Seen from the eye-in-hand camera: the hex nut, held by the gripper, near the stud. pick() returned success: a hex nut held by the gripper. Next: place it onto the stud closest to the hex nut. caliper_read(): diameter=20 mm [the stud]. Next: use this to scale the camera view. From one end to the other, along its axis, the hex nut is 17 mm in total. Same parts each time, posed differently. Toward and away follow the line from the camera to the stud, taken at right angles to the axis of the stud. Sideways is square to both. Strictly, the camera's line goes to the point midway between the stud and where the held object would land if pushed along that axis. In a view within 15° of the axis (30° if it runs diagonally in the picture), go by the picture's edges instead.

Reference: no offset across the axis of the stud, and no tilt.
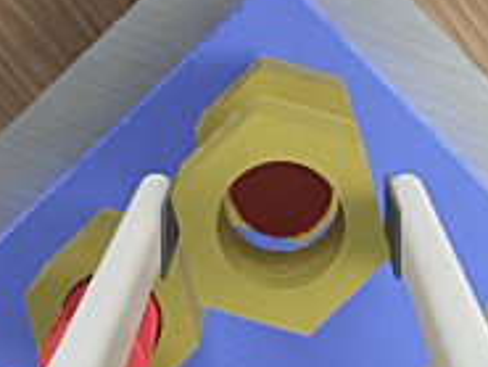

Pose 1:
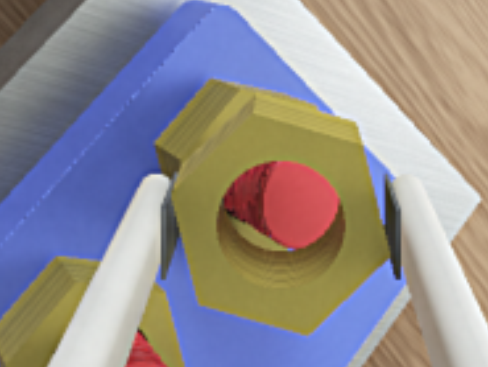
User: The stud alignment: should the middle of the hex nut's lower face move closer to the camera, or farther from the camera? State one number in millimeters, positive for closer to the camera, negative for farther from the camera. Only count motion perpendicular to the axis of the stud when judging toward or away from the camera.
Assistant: -10.0
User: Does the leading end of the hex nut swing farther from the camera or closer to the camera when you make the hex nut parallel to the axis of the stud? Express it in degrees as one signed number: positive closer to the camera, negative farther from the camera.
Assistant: 22.0
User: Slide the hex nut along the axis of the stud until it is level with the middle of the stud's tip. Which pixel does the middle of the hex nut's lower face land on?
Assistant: (262, 182)
